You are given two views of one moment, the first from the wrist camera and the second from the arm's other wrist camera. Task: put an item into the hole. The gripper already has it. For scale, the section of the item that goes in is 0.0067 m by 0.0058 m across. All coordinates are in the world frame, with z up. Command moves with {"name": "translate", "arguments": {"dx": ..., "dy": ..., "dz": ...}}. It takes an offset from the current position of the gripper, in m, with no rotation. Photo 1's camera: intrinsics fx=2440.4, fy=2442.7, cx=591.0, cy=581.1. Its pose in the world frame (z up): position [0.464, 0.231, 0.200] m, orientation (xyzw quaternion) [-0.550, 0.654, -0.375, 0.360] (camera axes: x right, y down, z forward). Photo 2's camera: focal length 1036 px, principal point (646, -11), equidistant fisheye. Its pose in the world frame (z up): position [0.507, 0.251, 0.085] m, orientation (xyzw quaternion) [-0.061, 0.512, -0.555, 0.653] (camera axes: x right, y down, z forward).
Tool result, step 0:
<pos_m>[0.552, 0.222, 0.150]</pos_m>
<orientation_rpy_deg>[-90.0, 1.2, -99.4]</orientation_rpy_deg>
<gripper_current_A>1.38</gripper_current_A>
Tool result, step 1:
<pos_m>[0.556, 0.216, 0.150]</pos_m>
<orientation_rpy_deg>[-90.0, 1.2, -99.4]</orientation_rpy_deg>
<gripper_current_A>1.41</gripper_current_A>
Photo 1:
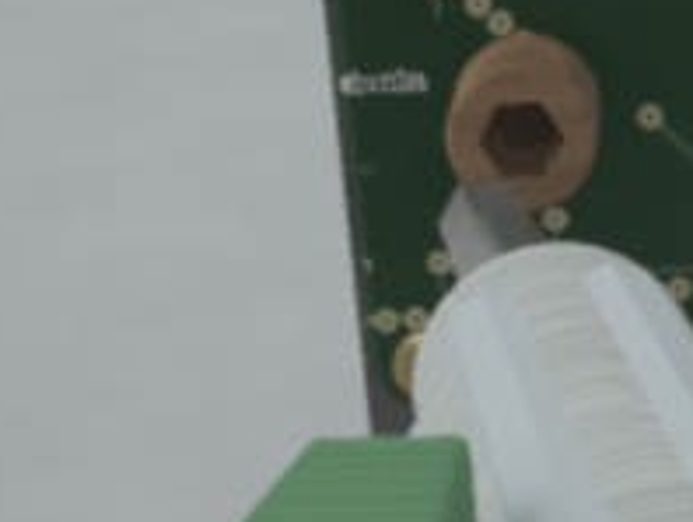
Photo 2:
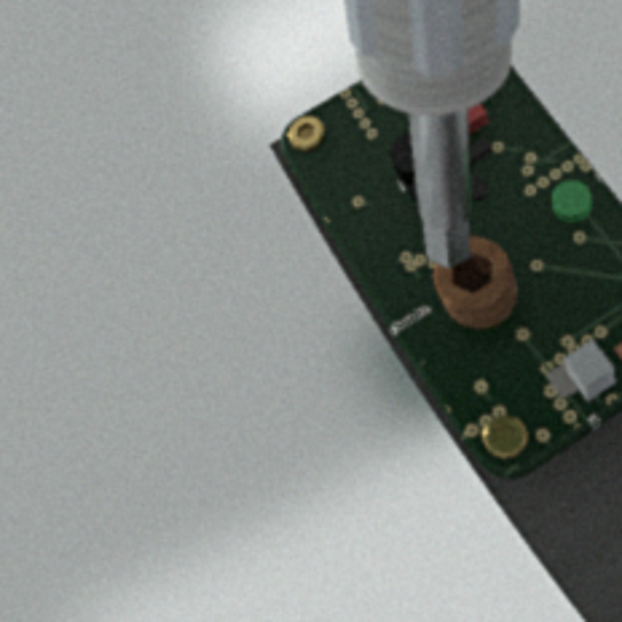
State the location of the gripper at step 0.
[0.552, 0.222, 0.150]

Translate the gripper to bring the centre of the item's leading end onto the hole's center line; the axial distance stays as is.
{"name": "translate", "arguments": {"dx": 0.000, "dy": -0.002, "dz": 0.001}}
